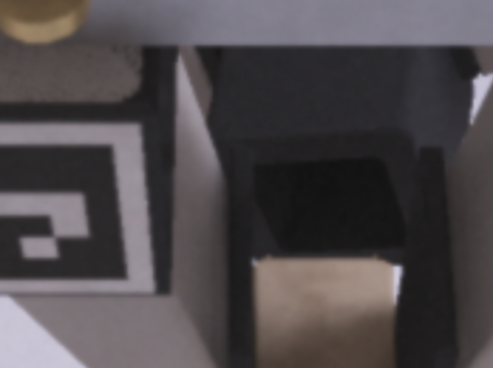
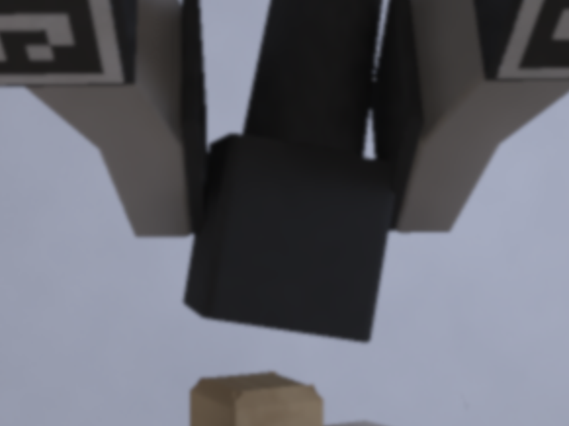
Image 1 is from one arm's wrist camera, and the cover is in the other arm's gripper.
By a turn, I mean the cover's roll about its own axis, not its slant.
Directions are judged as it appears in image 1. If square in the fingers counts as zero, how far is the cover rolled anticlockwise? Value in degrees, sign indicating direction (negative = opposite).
-9
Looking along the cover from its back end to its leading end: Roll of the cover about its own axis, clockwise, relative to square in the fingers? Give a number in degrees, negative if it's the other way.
-9
